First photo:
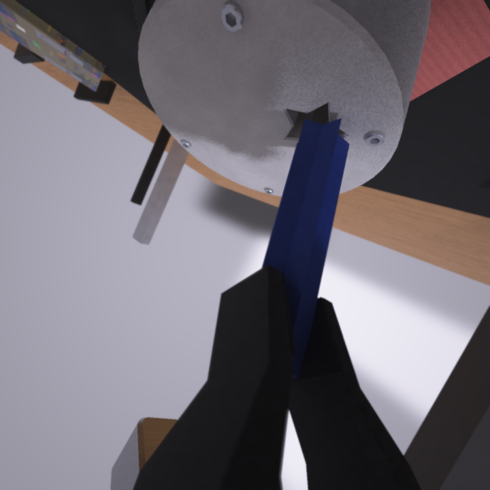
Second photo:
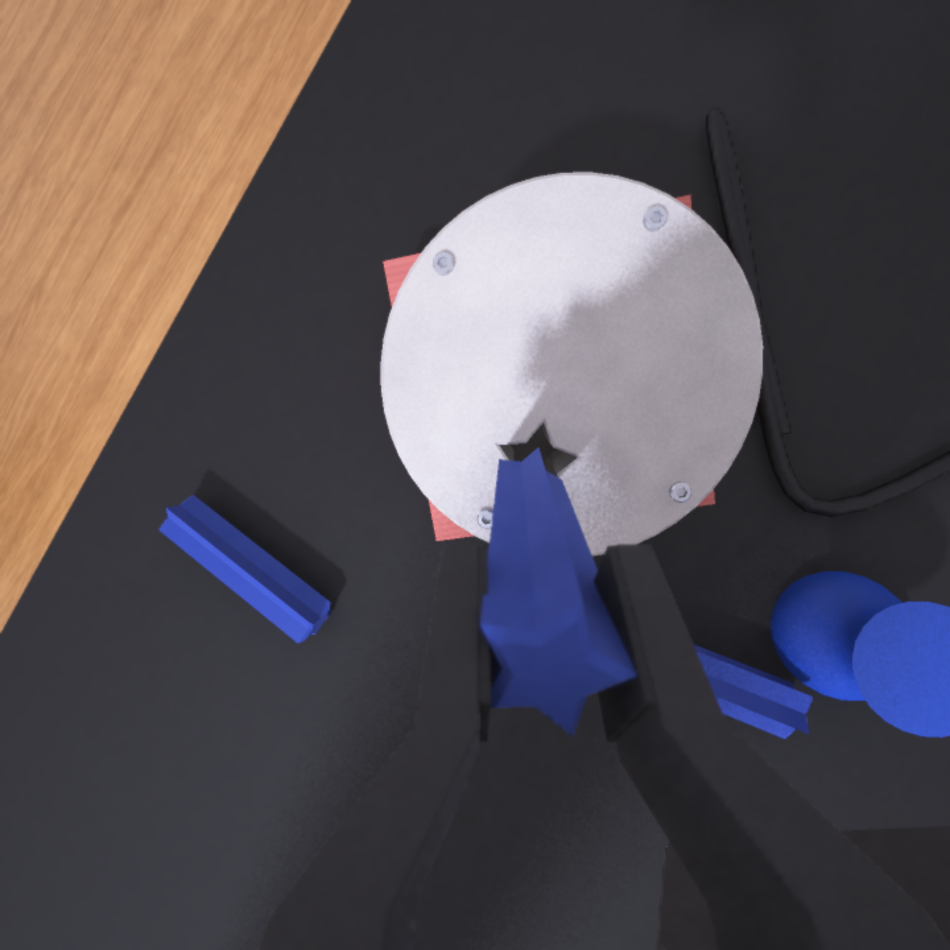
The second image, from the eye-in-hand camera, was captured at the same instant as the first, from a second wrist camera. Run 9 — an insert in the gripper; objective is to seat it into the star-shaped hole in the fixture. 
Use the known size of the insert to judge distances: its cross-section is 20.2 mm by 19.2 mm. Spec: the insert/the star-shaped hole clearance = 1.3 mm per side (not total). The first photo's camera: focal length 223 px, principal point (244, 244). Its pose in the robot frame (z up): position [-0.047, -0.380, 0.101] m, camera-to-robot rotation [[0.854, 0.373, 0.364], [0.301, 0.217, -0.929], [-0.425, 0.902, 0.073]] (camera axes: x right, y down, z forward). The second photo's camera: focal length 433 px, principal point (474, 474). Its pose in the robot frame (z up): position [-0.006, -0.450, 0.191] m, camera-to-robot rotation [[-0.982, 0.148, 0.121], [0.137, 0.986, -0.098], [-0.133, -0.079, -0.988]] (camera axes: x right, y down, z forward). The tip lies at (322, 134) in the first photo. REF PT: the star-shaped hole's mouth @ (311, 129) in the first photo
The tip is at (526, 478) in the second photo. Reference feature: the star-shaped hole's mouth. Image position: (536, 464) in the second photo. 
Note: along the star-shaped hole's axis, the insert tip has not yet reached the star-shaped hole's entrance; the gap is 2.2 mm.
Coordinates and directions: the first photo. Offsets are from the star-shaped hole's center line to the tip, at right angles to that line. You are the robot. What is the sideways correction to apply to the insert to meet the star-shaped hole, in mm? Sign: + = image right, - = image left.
-4.9 mm
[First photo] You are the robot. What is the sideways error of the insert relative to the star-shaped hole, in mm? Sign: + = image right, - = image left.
+4.9 mm
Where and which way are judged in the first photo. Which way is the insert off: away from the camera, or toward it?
toward
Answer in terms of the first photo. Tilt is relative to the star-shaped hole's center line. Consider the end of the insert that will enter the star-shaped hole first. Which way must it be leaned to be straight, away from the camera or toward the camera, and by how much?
Toward the camera, 5°
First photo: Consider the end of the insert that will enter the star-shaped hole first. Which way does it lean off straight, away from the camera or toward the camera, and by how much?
Away from the camera, 5°
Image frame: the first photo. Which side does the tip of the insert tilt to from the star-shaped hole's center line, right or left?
left
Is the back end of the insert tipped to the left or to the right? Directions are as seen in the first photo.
right
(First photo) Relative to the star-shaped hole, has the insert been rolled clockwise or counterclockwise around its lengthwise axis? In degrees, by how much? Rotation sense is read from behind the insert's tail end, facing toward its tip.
clockwise, 10°
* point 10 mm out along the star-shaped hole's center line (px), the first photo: (304, 151)
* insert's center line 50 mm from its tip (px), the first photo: (292, 255)
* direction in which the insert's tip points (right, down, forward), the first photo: [0.29, -0.92, 0.26]
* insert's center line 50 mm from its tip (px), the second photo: (535, 549)
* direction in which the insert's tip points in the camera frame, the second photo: [0.08, -0.27, 0.96]
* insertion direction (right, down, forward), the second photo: [0.09, -0.18, 0.98]
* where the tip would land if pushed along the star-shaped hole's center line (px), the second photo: (526, 476)
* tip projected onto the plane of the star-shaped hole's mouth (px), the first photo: (324, 130)
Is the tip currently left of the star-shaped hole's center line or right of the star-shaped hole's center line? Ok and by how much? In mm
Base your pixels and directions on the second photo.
left, 2.9 mm
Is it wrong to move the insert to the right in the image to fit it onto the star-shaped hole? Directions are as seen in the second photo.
No
